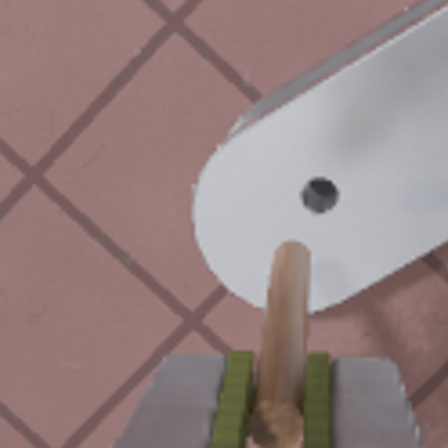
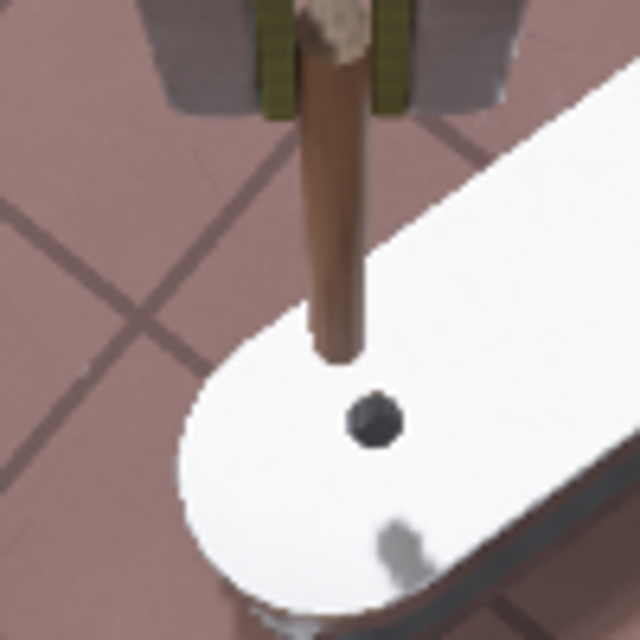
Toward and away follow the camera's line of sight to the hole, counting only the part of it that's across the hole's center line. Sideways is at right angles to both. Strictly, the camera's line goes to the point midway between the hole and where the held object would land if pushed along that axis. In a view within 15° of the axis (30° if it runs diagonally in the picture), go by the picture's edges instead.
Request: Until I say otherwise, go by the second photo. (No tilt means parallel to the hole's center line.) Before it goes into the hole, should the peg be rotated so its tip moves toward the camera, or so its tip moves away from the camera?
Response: It should be rotated so its tip moves away from the camera.
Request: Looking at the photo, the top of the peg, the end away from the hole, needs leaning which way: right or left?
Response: left
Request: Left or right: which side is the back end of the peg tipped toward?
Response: Right
